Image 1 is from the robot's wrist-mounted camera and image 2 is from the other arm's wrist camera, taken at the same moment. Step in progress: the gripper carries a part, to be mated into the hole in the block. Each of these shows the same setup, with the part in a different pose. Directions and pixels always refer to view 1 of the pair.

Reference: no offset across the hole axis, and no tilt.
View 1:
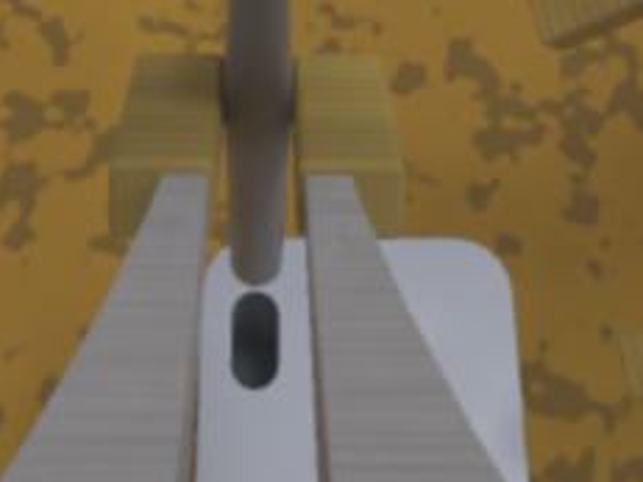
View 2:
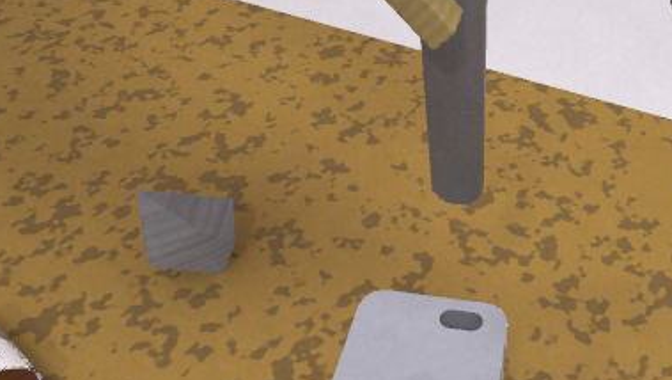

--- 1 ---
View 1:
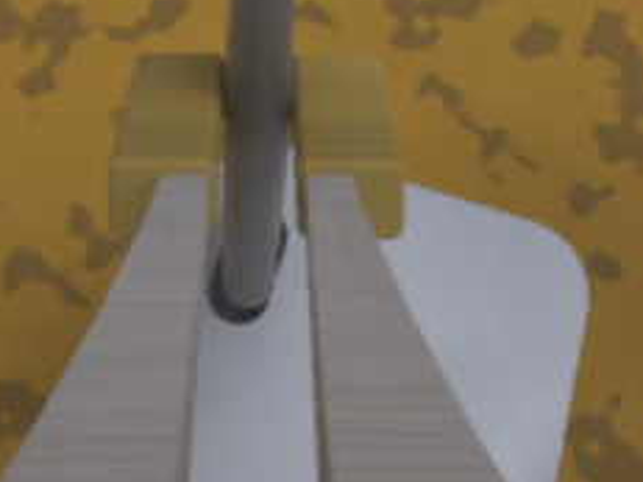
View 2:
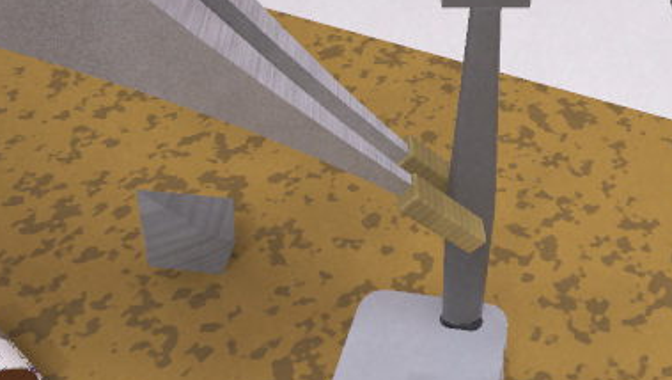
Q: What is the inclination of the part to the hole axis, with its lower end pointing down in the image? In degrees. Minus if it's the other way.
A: 3
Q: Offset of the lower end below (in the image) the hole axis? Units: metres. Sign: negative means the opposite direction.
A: -0.0002
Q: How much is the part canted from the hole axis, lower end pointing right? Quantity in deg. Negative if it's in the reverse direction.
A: -1
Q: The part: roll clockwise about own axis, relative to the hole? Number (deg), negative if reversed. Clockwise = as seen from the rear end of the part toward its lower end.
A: -17
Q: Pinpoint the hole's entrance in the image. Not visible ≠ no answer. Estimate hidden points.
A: (248, 263)

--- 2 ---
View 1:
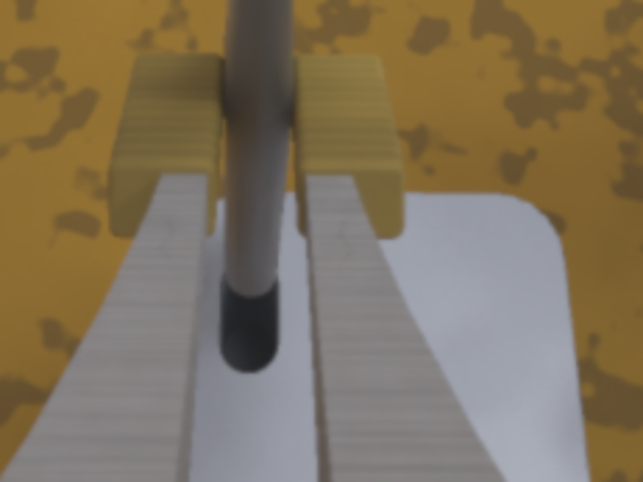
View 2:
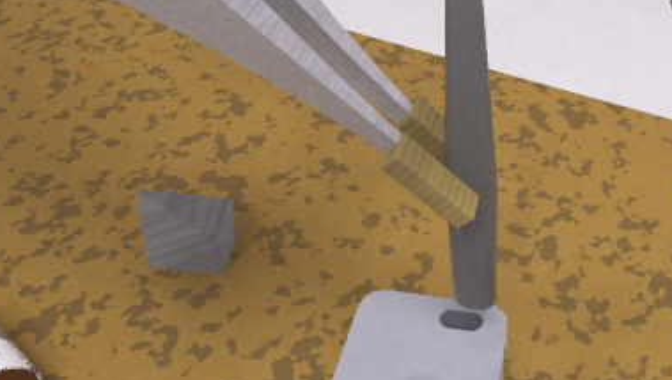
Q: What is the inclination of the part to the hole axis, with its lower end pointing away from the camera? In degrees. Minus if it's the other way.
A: 1
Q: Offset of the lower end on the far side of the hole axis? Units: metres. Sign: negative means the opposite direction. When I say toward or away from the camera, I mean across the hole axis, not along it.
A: 0.0053
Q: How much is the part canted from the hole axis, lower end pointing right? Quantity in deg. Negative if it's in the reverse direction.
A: -1
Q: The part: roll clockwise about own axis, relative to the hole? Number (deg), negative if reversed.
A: -1
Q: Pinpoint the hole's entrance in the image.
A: (249, 312)

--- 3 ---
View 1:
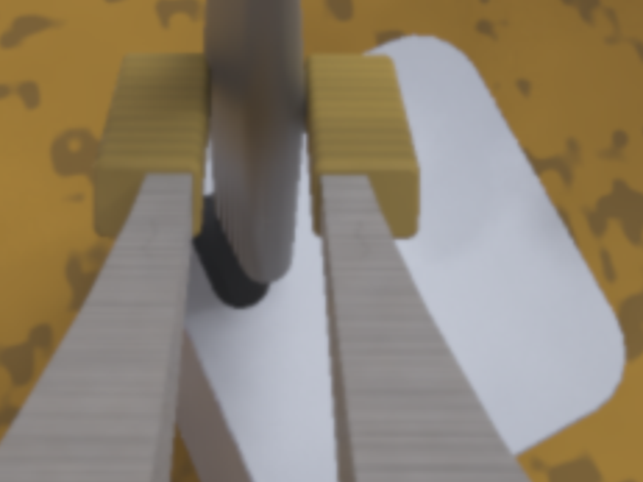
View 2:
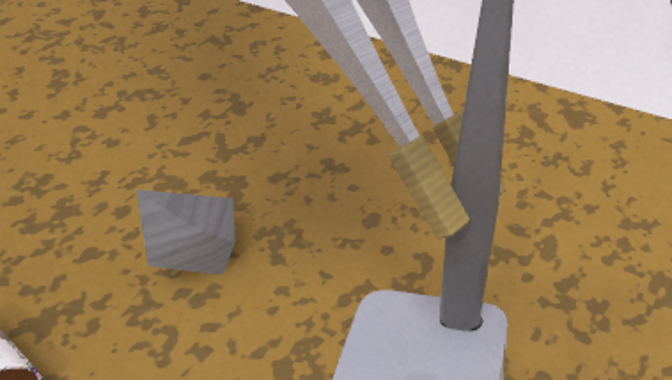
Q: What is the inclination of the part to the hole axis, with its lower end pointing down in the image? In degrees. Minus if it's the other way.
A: 2
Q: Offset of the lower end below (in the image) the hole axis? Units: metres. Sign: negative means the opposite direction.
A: -0.0013
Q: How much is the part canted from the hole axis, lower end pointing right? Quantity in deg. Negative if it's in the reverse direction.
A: 7
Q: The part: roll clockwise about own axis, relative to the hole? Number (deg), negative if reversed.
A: -1
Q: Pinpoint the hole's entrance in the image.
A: (228, 249)
